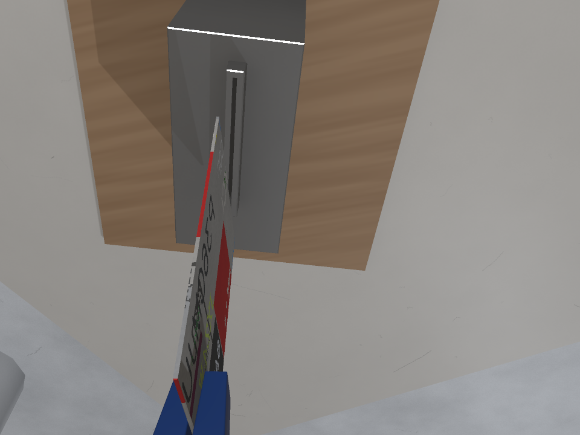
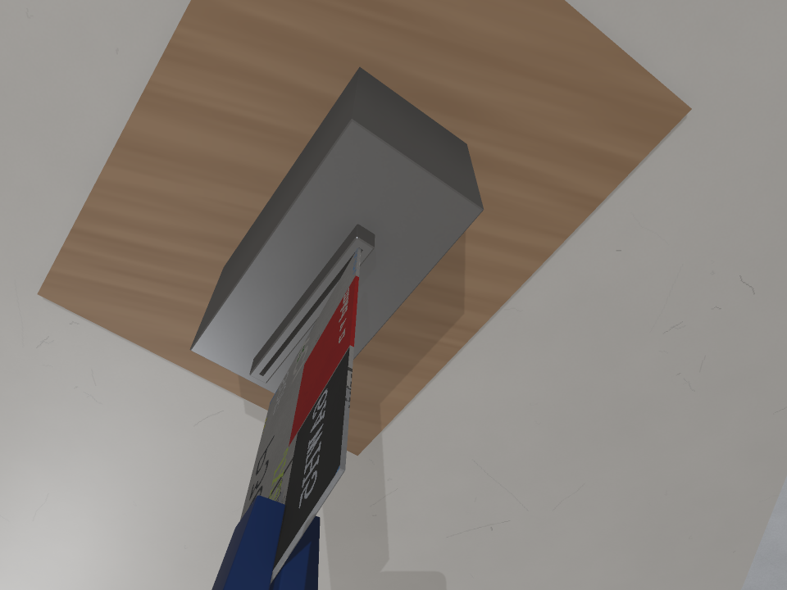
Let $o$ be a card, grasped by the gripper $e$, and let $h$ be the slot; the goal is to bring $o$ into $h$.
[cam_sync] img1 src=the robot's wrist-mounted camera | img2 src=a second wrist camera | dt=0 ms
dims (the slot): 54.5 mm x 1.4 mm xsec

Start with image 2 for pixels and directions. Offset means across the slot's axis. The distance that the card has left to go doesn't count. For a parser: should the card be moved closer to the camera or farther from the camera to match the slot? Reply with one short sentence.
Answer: It should be moved farther from the camera.
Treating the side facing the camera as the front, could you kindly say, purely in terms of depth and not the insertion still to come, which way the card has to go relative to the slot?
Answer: Toward the back
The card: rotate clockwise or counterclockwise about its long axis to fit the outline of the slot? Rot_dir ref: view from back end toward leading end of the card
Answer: Clockwise
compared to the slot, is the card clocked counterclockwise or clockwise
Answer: counterclockwise
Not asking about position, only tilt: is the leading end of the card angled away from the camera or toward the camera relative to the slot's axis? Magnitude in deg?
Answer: 7 degrees away
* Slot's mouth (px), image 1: [231, 151]
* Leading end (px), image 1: [226, 184]
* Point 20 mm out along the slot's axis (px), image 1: [223, 182]
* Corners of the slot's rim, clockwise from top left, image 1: [232, 80], [236, 80], [231, 210], [227, 210]
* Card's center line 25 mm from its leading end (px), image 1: [220, 237]
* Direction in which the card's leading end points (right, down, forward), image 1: [-0.01, -0.70, 0.72]
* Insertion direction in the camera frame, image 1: [0.03, -0.61, 0.79]
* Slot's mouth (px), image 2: [308, 315]
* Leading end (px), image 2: [313, 329]
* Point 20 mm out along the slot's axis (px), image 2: [300, 358]
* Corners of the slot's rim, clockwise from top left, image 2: [356, 249], [361, 252], [264, 374], [260, 372]
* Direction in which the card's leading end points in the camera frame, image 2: [-0.02, -0.43, 0.90]
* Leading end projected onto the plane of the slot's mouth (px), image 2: [317, 303]
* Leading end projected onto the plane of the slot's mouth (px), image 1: [231, 164]
